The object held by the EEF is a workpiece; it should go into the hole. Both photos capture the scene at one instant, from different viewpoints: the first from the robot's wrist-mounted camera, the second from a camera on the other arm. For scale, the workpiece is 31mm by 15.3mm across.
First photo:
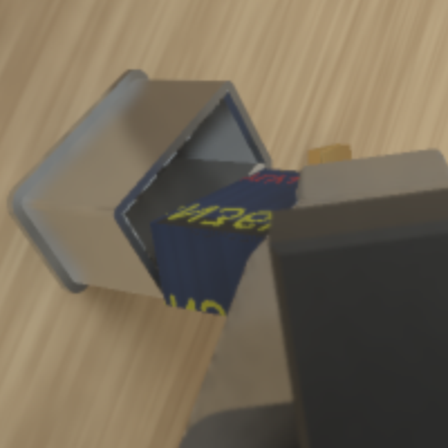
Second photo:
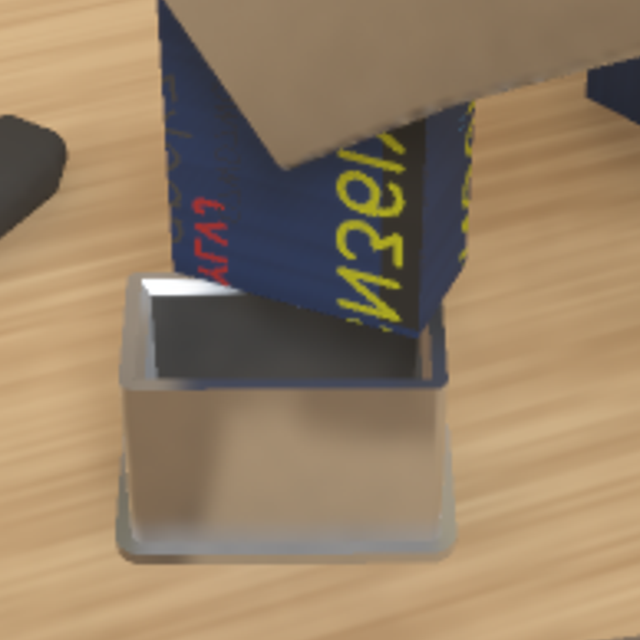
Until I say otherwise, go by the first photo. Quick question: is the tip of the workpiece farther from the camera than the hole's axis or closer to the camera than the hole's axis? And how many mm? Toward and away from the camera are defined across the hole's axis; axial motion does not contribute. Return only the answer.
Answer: 2.4 mm farther
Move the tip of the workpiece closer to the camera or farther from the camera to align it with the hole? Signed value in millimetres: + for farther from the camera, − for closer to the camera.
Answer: -2.4
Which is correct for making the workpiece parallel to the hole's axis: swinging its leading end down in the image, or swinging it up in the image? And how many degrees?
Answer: 0°
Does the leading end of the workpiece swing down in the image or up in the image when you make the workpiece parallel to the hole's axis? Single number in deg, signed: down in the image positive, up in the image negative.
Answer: 0
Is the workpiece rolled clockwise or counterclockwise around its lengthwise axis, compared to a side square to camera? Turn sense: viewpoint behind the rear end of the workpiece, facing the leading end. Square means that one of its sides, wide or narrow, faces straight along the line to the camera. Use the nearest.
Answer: Counterclockwise
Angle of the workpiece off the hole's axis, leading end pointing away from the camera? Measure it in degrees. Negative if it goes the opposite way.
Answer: 0
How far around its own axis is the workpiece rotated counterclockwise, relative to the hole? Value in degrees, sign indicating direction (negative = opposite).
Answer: -24
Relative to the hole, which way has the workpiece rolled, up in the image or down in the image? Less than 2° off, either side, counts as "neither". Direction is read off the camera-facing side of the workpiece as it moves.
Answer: Up
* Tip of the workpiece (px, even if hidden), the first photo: [215, 233]
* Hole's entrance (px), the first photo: [199, 187]
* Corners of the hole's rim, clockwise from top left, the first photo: [227, 98], [261, 163], [169, 280], [128, 214]
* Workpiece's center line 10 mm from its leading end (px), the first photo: [256, 238]
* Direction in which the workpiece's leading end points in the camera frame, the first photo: [-0.79, -0.06, 0.60]
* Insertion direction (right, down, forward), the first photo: [-0.79, -0.06, 0.61]
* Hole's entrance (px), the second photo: [284, 328]
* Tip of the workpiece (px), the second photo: [320, 271]
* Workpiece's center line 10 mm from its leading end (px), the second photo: [319, 201]
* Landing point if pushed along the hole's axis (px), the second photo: [320, 290]
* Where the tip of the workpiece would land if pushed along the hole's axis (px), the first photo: [203, 231]
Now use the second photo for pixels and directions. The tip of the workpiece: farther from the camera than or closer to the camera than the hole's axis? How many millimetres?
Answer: 7.2 mm farther
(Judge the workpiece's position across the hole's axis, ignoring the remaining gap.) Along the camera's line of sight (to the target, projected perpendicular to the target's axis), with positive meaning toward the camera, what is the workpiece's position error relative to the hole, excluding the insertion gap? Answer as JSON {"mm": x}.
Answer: {"mm": -7.2}
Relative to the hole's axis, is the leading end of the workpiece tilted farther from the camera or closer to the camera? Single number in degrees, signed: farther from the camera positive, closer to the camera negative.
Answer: 0
